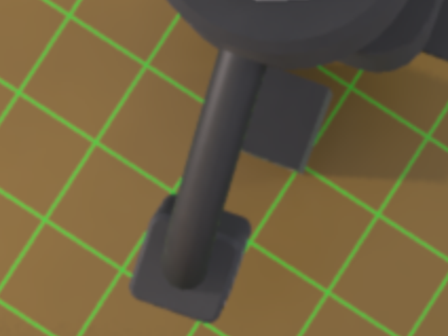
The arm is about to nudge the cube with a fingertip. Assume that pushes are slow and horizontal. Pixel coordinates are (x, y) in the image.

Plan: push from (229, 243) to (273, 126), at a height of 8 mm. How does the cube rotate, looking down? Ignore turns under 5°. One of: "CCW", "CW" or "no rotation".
no rotation
